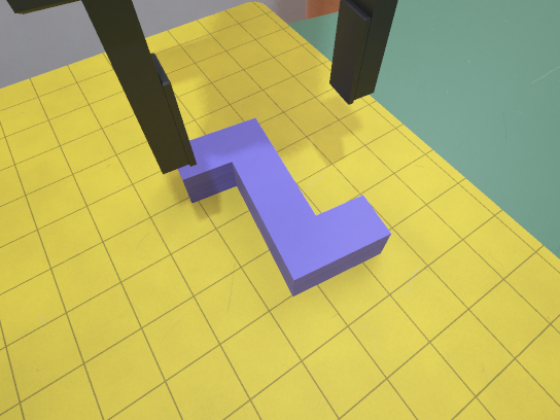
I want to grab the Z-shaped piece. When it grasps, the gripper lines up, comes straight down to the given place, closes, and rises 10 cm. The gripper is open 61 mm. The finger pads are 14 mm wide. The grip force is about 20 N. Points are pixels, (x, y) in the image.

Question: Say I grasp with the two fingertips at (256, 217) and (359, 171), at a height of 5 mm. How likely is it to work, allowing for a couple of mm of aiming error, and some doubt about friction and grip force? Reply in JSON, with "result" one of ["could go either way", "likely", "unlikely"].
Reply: {"result": "could go either way"}
